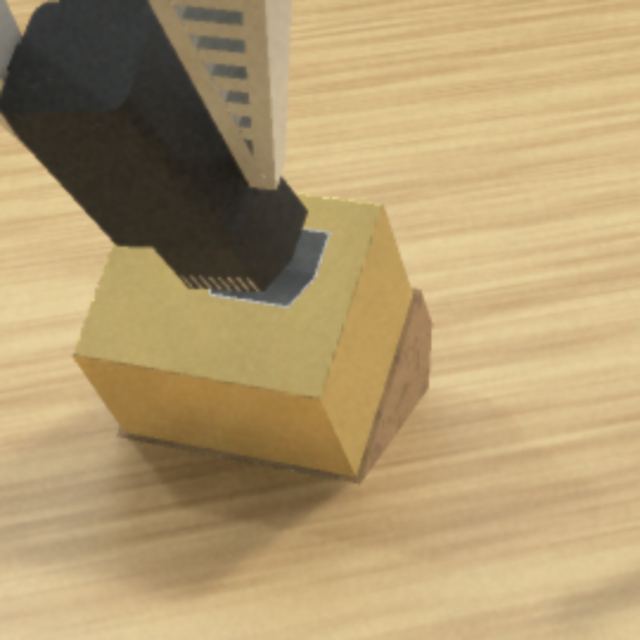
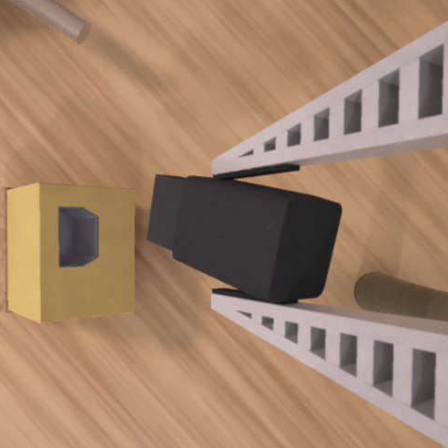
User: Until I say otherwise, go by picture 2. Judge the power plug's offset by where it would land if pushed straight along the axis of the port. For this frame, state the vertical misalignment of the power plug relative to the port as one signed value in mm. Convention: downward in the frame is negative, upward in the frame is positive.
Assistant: +7.7 mm
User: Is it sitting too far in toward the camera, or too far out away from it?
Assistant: Too far out away from it
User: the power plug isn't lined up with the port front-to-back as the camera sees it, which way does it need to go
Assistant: forward, toward the camera
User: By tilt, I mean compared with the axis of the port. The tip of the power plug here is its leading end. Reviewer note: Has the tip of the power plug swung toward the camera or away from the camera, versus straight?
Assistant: The tip has swung 2° away from the camera.
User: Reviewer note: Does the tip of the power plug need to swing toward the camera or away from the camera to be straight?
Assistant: The tip needs to swing 2° toward the camera.
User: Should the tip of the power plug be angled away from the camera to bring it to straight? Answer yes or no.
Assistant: no
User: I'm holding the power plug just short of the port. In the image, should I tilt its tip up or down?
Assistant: Down
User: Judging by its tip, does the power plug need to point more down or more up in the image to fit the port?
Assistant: down
